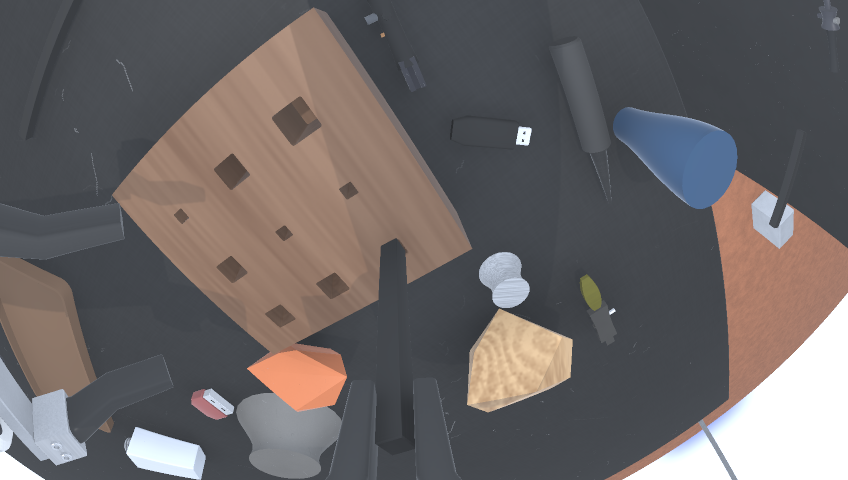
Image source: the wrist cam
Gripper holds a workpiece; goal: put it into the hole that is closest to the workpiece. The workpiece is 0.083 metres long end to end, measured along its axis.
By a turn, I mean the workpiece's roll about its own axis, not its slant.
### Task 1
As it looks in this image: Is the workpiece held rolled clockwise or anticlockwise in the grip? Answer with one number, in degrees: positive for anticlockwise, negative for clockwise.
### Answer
28

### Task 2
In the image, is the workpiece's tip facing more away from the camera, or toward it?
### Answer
away

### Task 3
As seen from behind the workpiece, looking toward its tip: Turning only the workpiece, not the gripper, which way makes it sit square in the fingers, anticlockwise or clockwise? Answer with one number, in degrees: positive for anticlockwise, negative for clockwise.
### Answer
-28

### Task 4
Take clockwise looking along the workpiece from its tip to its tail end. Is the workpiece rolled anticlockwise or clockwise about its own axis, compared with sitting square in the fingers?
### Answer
clockwise
